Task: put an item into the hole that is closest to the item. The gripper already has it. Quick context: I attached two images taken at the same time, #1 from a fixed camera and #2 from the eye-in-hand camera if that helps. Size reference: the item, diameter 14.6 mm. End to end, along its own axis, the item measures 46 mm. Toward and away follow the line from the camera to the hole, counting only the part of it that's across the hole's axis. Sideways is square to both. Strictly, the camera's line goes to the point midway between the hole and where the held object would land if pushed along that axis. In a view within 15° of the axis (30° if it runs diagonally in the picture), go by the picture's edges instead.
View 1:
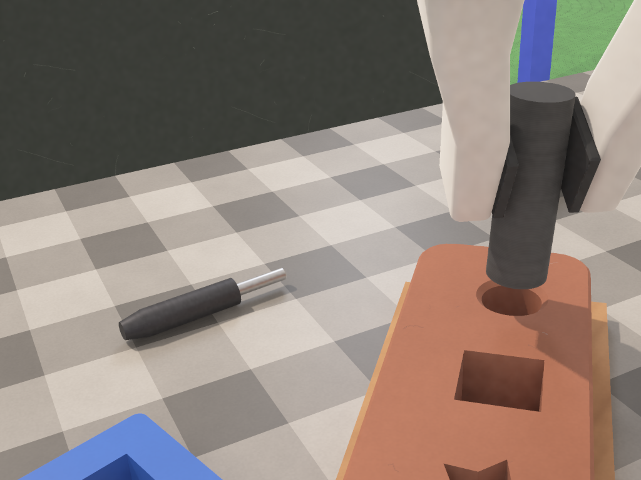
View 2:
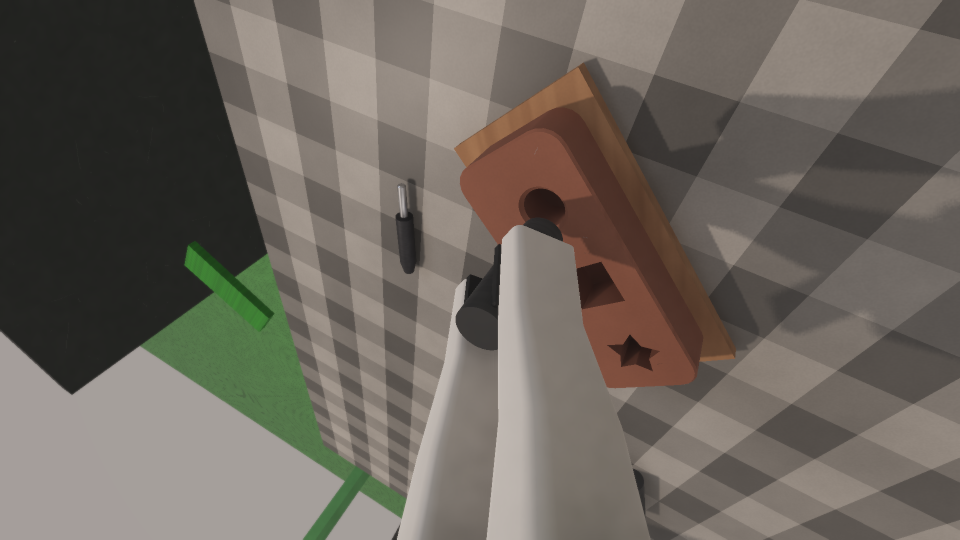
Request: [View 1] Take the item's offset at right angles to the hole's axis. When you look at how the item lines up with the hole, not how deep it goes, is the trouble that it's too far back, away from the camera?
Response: No
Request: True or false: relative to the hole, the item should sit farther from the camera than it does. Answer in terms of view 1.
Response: True
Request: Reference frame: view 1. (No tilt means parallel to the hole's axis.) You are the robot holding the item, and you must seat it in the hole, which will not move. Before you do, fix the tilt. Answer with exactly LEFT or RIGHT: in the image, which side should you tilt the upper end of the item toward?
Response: LEFT
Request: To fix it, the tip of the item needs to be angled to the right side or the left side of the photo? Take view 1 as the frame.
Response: It needs to be angled to the right side.
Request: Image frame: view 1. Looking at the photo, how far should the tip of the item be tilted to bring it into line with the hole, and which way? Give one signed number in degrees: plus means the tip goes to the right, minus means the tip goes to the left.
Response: 2°
